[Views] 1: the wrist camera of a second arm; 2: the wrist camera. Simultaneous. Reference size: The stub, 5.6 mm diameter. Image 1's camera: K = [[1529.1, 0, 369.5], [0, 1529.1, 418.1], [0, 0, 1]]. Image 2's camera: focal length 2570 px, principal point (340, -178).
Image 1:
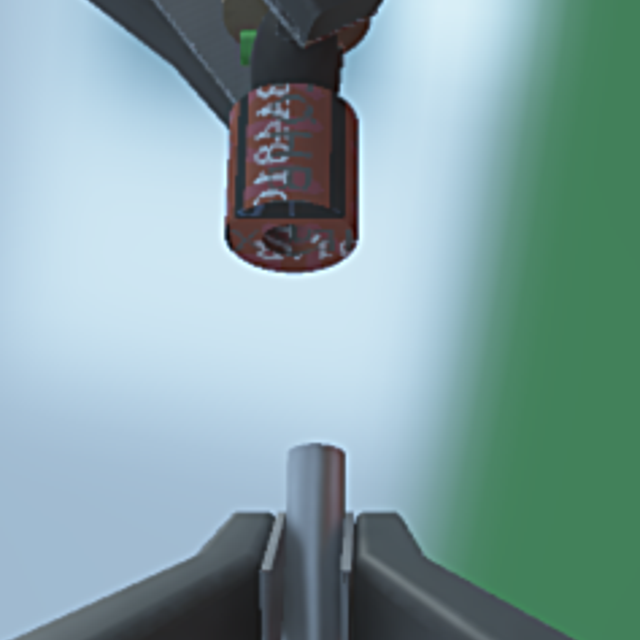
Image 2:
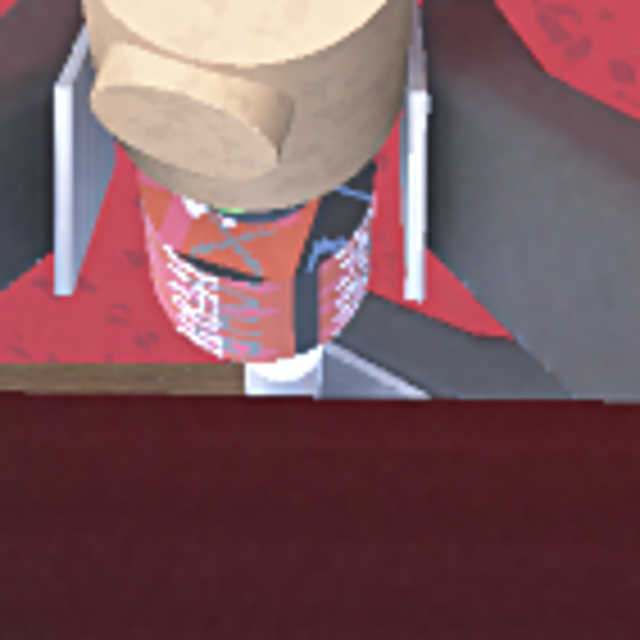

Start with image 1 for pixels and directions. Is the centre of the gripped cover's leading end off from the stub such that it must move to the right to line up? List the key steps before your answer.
Leading end at (291, 240), stub at (316, 455)
Gap along the axis ≈ 23.9 mm
Pushed straight on, it lands at (285, 456)
Its miss has a component of 30.6 px to the left
Scale that way ≈ 10.6 px/mm
Offset = 30.6 / 10.6 = 2.9 mm
So: yes
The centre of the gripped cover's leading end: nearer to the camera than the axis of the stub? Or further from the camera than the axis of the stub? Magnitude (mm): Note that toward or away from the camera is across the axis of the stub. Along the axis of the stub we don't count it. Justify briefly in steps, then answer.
Image 1: leading end at (291, 240), stub at (316, 455)
Image 2: leading end at (261, 258), stub at (282, 342)
Let g be the gap along the axis, d the offset away from image 1's camera, and s the offset to the right in image 1
s ≈ -2.9 mm
In image 1 it looks 21.7 mm out along the axis: 0.91 g - 0.41 d = 21.7
In image 2 it looks -1.2 mm across the axis (right is positive): -0.96 d + 0.29 s = -1.2
Solving: g = 24.0 mm, d = 0.4 mm
So: further, 0.4 mm
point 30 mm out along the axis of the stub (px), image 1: (320, 188)
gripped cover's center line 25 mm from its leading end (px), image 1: (296, 43)
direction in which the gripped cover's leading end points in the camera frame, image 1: [0.00, 0.90, -0.43]
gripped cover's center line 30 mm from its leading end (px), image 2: (252, 54)
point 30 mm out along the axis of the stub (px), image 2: (278, 180)
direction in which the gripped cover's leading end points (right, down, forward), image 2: [-0.01, 0.50, 0.86]
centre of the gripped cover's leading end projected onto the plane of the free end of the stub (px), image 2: (266, 379)
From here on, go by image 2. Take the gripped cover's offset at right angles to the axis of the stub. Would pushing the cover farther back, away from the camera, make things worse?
No
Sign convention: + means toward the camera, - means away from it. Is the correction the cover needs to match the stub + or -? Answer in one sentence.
The correction is -.
